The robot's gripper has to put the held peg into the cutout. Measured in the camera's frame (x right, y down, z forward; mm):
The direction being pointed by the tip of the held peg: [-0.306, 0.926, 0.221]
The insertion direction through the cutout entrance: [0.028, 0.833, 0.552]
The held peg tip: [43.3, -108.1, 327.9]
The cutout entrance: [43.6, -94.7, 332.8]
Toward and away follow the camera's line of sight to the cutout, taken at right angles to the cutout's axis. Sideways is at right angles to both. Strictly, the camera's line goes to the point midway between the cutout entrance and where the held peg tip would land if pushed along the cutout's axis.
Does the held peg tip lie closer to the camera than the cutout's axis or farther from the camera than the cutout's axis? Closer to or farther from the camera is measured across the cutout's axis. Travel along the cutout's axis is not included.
Farther

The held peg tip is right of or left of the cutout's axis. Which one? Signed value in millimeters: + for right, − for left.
-0.4

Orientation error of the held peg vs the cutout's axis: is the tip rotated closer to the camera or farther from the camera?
Closer

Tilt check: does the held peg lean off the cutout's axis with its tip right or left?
Left
